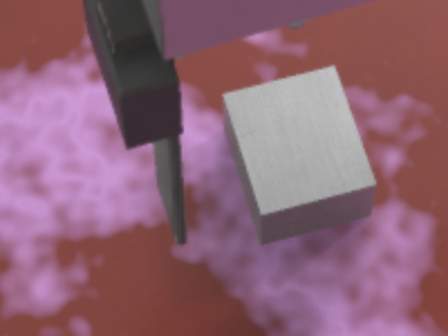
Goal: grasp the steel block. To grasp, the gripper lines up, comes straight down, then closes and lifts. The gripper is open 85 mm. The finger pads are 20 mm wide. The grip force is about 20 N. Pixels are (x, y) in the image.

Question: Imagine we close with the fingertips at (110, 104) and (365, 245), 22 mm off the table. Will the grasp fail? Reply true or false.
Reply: true
